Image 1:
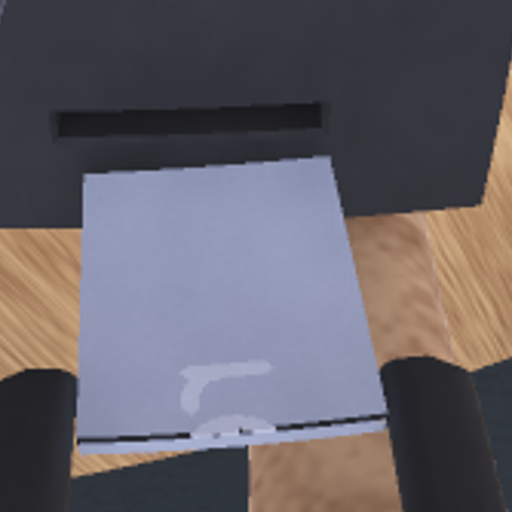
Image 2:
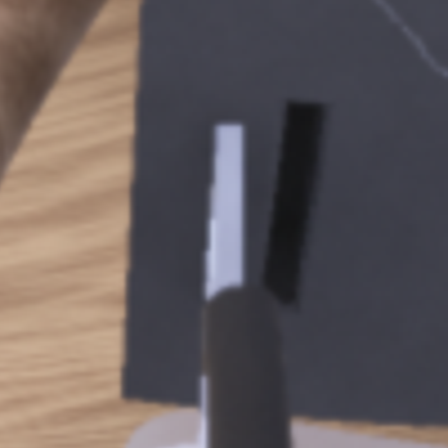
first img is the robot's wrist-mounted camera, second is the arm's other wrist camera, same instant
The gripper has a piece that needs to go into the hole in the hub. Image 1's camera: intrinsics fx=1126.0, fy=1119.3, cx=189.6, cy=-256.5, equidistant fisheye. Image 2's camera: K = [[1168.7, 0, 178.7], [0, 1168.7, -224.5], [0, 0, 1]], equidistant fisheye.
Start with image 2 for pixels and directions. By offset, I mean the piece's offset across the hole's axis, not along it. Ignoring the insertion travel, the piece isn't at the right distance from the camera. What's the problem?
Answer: It's too far from the camera.
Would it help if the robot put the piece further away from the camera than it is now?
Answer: No
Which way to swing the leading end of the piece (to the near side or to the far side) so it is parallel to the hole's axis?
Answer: far side
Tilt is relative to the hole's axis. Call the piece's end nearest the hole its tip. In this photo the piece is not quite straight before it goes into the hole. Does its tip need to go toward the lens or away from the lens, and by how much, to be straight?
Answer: Away from the lens, 2°
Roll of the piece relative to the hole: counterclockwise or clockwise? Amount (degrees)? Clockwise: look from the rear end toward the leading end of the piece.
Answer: counterclockwise, 1 degree
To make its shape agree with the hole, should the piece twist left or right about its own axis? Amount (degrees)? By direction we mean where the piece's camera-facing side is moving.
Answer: right, 1 degree
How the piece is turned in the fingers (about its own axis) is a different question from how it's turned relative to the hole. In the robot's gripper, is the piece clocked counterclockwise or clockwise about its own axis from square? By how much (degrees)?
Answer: counterclockwise, 1 degree
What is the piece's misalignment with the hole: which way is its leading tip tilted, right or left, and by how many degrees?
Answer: Left, 4 degrees
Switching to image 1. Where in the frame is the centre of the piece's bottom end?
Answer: (207, 173)
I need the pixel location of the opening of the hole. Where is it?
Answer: (190, 125)
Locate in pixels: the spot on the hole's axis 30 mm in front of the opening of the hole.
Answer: (201, 391)
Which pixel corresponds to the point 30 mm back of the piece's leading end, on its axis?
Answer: (231, 421)
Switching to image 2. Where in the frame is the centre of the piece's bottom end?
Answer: (222, 222)
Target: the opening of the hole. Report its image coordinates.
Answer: (290, 214)
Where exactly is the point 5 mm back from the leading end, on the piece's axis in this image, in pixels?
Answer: (221, 258)
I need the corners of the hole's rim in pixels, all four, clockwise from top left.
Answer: (286, 104), (326, 108), (293, 308), (258, 305)
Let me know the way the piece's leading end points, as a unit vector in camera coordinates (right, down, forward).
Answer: [0.04, -0.36, 0.93]
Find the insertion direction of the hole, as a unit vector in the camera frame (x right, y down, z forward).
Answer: [0.11, -0.33, 0.94]
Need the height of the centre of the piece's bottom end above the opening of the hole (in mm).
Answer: 0.5 mm
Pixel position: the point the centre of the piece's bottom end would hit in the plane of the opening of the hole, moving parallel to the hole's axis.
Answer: (222, 218)
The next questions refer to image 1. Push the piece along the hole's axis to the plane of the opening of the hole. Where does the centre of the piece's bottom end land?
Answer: (207, 169)
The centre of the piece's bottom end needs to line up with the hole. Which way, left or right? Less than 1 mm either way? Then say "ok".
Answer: left
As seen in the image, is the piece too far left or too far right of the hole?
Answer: Too far right
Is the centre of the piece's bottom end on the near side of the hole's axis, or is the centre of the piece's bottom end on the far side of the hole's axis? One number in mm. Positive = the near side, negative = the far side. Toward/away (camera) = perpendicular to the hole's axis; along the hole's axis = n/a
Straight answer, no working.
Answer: -6.3
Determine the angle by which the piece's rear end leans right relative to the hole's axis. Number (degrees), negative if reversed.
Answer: 2
